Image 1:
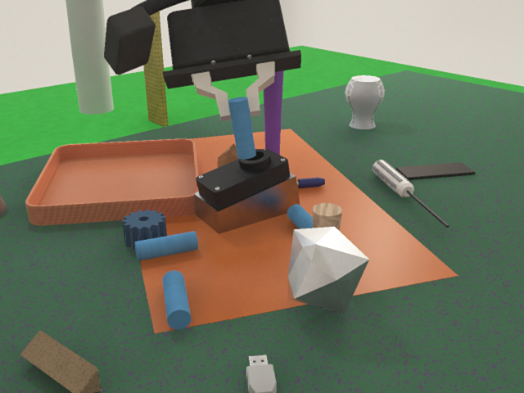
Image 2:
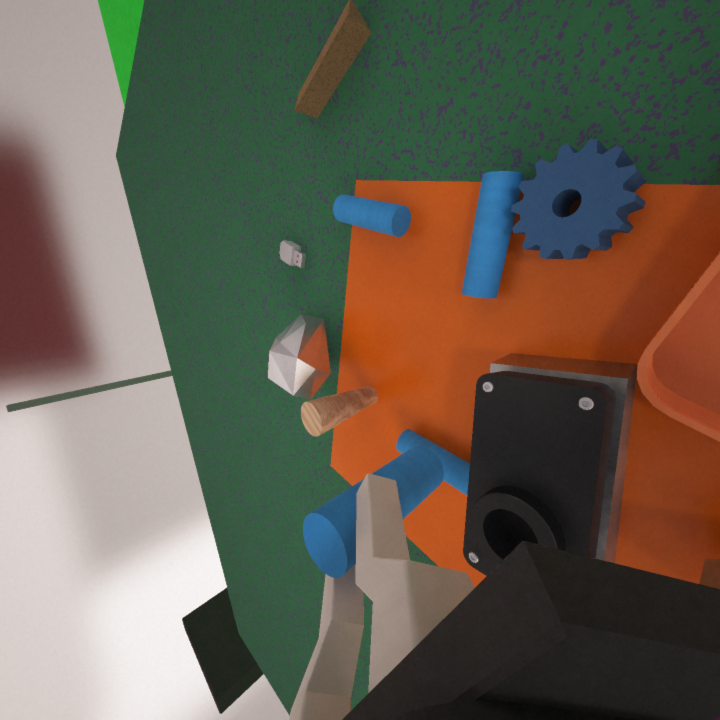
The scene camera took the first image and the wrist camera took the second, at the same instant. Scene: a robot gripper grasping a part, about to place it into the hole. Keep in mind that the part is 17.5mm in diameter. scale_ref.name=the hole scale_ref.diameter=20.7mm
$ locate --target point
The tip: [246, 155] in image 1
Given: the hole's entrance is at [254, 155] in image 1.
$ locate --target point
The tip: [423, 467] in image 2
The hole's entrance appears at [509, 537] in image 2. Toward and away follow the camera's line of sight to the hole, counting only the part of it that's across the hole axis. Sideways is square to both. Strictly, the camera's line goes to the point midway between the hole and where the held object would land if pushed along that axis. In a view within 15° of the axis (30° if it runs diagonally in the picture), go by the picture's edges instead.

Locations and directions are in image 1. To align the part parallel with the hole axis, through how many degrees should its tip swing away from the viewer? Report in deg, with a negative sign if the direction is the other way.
8

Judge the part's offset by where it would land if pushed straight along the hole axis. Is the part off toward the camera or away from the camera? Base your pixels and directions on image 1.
toward the camera

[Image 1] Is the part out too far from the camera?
No

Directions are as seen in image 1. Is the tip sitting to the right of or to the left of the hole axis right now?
Left

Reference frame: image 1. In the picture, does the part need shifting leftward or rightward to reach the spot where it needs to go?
It needs shifting rightward.
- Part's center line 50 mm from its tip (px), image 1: [238, 104]
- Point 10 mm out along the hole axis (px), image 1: [252, 147]
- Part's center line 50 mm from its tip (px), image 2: [334, 536]
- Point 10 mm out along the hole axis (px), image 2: [498, 549]
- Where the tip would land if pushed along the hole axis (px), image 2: [448, 455]
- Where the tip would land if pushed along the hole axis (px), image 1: [250, 172]
